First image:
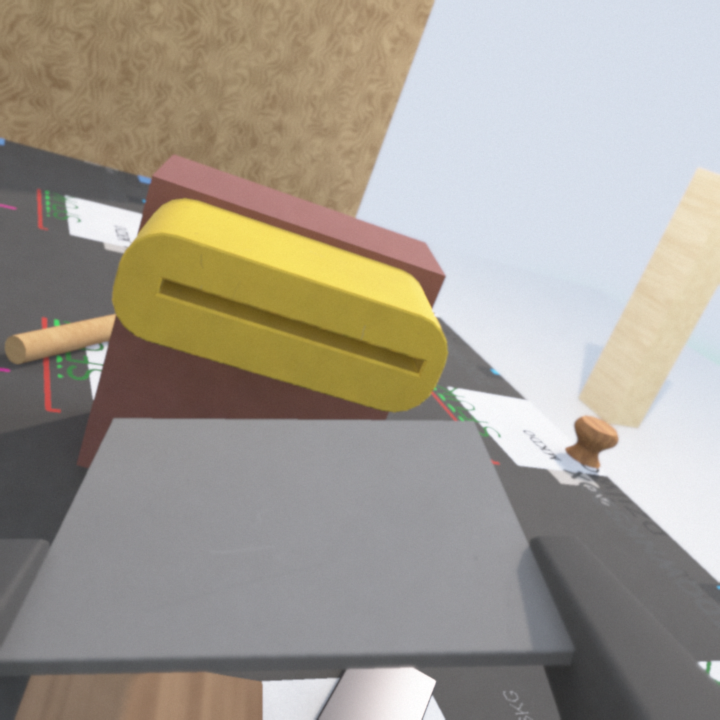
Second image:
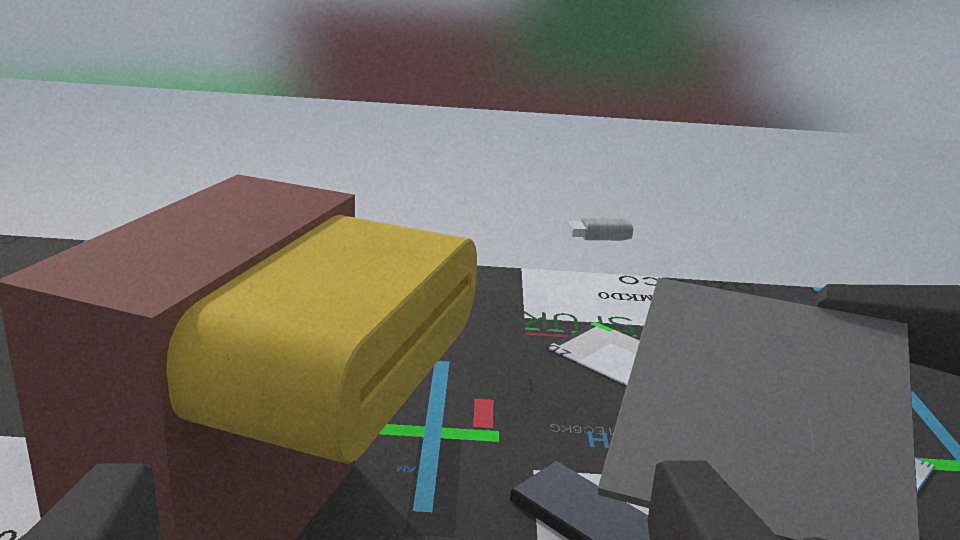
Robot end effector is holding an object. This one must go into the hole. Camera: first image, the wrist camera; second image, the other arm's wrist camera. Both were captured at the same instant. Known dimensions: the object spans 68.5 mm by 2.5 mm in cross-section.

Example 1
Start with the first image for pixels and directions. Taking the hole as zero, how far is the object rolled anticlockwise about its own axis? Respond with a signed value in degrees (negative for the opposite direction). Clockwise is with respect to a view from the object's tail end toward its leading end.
18

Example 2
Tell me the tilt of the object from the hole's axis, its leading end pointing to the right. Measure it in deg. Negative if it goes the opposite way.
0
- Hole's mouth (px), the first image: [295, 329]
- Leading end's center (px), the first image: [297, 425]
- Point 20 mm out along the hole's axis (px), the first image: [295, 359]
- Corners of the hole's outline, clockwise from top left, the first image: [161, 279], [424, 361], [418, 374], [157, 293]
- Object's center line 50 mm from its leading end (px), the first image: [294, 603]
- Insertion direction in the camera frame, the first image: [-0.08, -0.39, 0.92]
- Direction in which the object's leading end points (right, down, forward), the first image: [-0.07, -0.39, 0.92]
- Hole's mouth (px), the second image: [424, 329]
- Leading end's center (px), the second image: [631, 372]
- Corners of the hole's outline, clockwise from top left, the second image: [471, 272], [470, 284], [361, 406], [361, 390]
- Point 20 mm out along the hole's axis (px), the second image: [499, 346]
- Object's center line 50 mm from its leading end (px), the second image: [859, 423]
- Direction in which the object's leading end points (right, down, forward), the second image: [-0.94, -0.18, 0.28]
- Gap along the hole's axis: 0.0522 m
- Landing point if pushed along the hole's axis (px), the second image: [424, 328]
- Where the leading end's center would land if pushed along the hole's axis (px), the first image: [297, 328]
